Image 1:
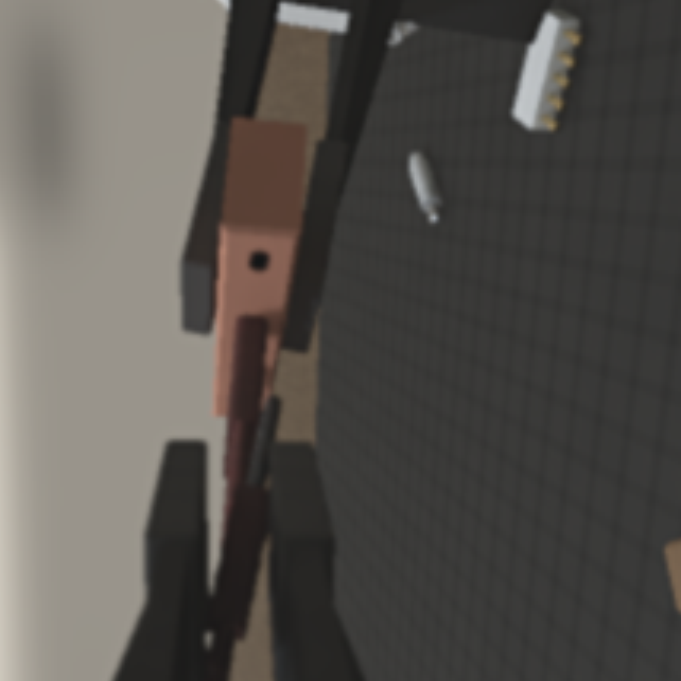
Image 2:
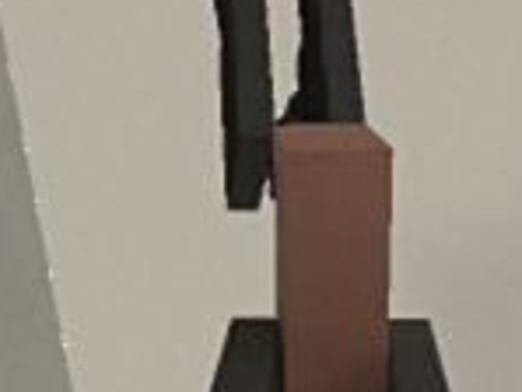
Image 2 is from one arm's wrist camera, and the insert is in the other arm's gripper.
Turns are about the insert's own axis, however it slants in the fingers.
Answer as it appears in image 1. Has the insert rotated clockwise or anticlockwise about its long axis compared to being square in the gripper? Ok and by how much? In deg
Clockwise, 1°
